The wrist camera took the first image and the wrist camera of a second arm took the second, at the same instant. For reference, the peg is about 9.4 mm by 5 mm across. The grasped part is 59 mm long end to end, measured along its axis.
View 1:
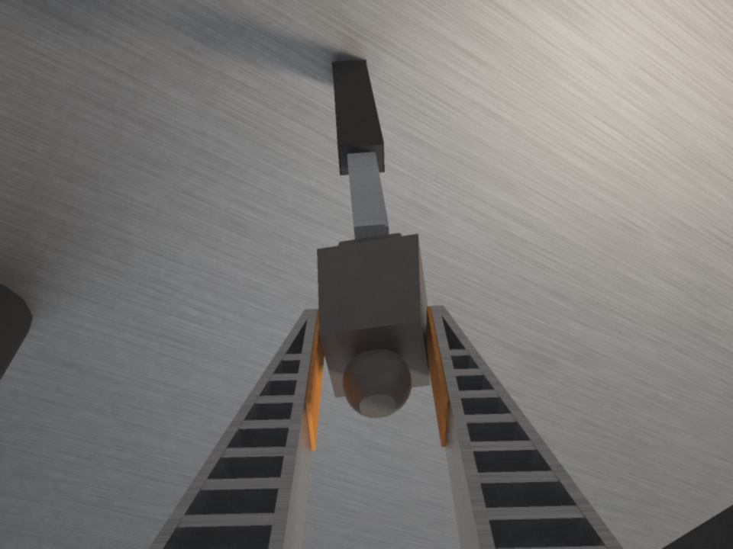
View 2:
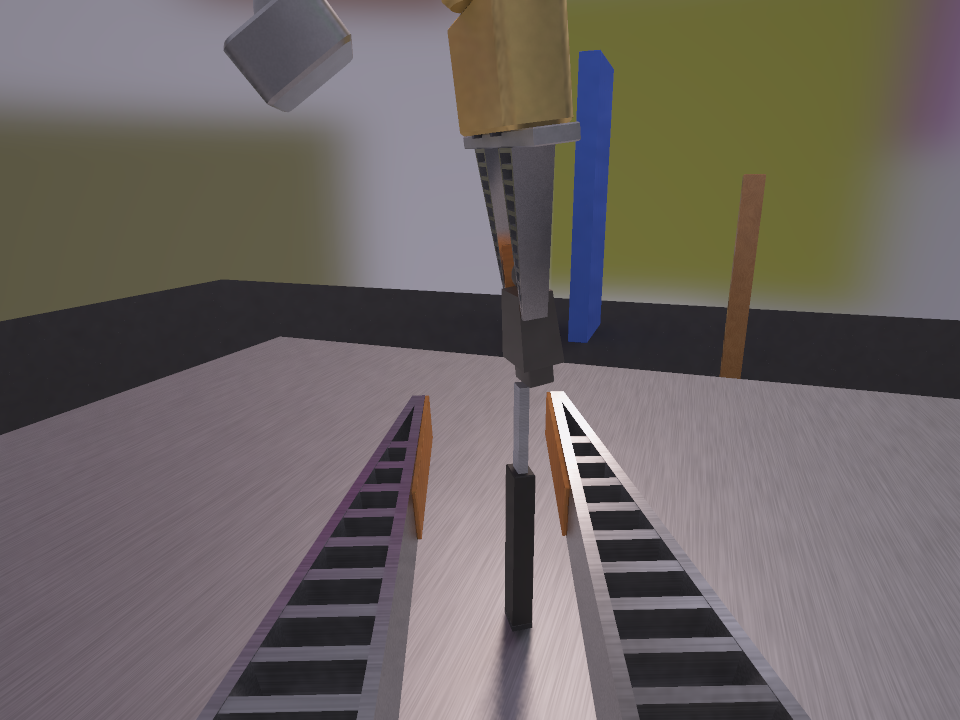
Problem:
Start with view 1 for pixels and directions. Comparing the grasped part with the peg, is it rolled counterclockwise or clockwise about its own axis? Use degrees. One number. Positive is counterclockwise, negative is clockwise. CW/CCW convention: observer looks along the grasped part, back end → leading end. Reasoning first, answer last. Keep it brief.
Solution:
Across its leading end, its midline runs from [341, 262] to [404, 253]
Matched to the peg, that would run from [341, 259] to [405, 256]
So it's rolled about 7° counterclockwise
Final answer: 7

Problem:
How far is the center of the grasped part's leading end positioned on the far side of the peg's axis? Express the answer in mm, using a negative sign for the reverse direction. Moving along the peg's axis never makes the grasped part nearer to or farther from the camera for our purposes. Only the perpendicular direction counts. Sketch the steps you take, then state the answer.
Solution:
View 1: leading end at [373, 257], peg at [371, 233]
View 2: leading end at [534, 379], peg at [521, 384]
Let g be the gap along the axis, d the offset away from view 1's camera, and s the offset to the right in view 1
s ≈ -0.5 mm
In view 1 it looks 6.8 mm out along the axis: 0.54 g + 0.84 d = 6.8
In view 2 it looks 2.9 mm out along the axis: 0.95 g + 0.12 d + 0.3 s = 2.9
Solving: g = 2.4 mm, d = 6.6 mm
Final answer: 6.6

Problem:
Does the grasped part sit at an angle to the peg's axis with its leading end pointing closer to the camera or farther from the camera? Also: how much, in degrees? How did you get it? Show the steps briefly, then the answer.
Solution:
Leading end at [373, 257]
50 mm back along its center line: [376, 375]
If it were straight, that would be at [391, 398]
The difference has a component of 22.6 px closer to the camera
At about 3.35 px/mm, that's 22.6 / 3.35 = 6.7 mm
Its back end leans asin(6.7 / 50) = 8° that way, so its leading end points farther from the camera
Final answer: Farther, 8 degrees

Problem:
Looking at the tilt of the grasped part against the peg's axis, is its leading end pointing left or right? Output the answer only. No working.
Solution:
Right

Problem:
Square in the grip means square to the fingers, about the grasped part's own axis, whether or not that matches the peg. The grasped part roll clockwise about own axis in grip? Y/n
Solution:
No
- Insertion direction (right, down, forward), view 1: [-0.07, -0.60, 0.80]
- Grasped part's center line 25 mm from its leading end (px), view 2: [530, 331]
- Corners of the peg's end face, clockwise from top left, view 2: [514, 382], [523, 381], [529, 387], [519, 388]
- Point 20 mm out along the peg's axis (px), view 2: [522, 345]
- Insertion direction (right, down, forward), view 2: [0.01, 0.96, 0.28]
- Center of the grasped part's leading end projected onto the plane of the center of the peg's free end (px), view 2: [534, 383]
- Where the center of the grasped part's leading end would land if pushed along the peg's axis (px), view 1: [372, 253]
